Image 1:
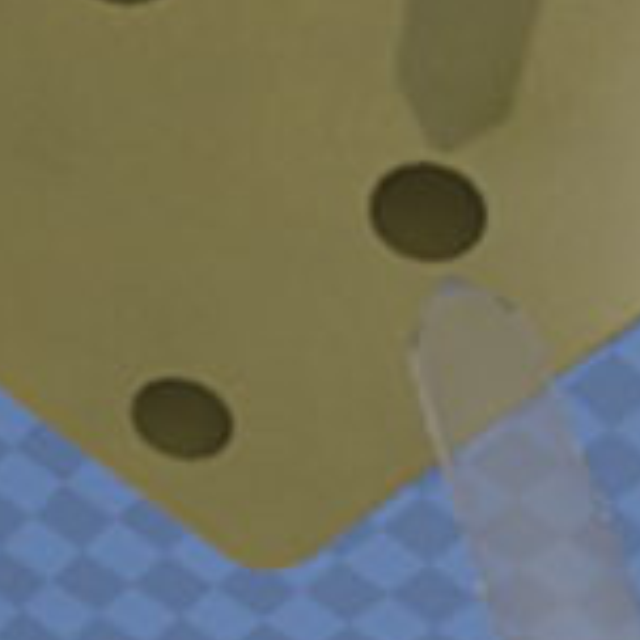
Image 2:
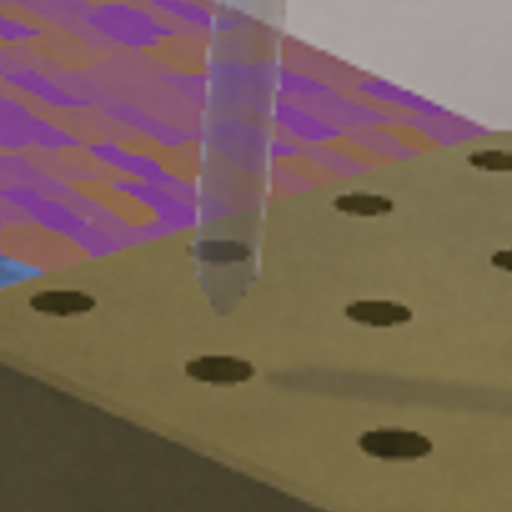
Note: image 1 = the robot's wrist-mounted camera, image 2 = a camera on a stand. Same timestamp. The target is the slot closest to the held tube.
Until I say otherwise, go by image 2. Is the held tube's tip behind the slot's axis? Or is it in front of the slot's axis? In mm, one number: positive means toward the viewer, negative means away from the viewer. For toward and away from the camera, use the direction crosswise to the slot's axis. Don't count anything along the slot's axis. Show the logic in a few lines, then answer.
Image 2: leading end at (222,310), slot at (219,369)
Image 1: leading end at (449,288), slot at (427,213)
Let g be the gap along the axis, d the offset away from image 2's camera, and s the offset to the right in image 2
s ≈ 0.0 mm
In image 2 it looks 8.2 mm out along the axis: 0.92 g + 0.39 d = 8.2
In image 1 it looks 3.2 mm across the axis (right is positive): -0.97 d - 0.23 s = 3.2
Solving: g = 10.3 mm, d = -3.3 mm
So: +3.3
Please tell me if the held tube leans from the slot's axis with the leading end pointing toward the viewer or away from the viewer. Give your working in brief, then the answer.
If it were straight, the held tube would be seen about 68° from end-on
It's seen about 49° from end-on
Its rear end leans 68 - 49 = 19° toward the viewer, so its leading end points away from the viewer
So: Away
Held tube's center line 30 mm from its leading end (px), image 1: (538,536)
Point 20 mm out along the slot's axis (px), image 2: (225,237)
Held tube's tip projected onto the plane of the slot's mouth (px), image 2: (219,378)
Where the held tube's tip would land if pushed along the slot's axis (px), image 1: (467,216)
